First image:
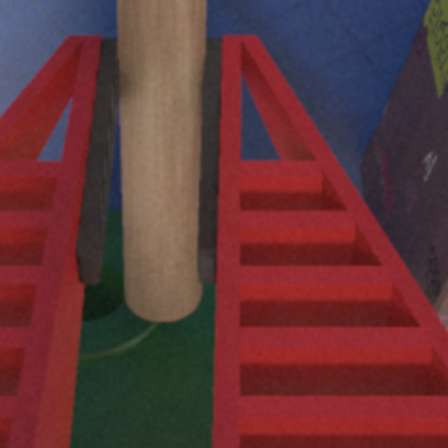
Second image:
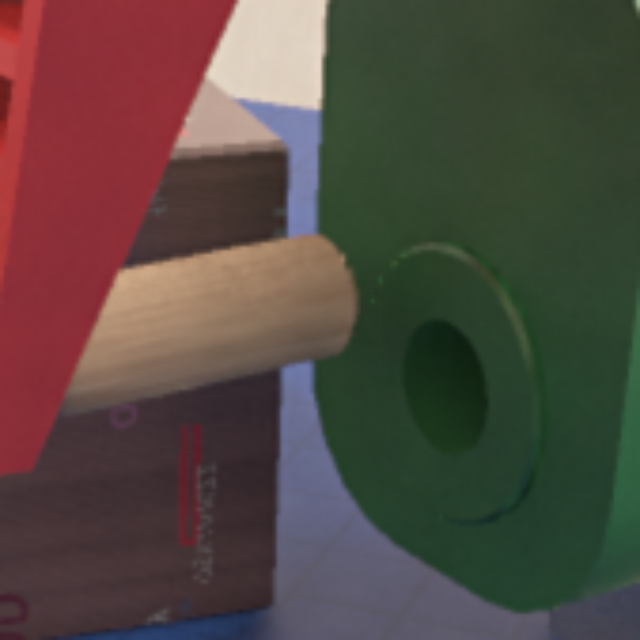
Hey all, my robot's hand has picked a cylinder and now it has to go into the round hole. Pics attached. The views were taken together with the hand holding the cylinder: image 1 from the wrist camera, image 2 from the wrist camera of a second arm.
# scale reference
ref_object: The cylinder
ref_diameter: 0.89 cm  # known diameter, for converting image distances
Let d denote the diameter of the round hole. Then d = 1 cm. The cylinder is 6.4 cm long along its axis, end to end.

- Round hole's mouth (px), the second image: (444, 388)
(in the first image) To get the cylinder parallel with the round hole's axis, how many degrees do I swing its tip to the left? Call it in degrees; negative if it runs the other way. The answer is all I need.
0
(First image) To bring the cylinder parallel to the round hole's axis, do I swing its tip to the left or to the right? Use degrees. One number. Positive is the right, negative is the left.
0
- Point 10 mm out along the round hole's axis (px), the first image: (82, 229)
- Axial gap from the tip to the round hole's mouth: 3.4 mm
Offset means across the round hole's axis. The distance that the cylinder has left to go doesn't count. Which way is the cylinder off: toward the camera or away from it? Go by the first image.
Toward the camera, 5.7 mm.
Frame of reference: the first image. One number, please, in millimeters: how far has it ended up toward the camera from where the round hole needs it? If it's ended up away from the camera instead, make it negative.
+5.7 mm
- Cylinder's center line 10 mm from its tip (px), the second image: (220, 316)
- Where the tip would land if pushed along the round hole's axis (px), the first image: (163, 320)
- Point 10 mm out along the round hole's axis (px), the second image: (334, 415)
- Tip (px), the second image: (332, 293)
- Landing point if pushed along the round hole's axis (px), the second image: (369, 284)
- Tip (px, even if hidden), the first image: (163, 300)
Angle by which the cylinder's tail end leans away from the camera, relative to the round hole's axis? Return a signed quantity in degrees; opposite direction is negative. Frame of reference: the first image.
0
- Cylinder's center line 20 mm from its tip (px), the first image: (162, 170)
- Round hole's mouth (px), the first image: (85, 290)
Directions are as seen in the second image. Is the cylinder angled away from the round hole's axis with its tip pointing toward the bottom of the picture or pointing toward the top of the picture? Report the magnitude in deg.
Down, 1 degree
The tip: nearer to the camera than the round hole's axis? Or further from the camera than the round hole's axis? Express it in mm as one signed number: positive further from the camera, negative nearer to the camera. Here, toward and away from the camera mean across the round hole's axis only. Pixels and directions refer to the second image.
6.6
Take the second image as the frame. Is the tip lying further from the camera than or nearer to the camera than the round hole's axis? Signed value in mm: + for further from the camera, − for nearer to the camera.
6.6
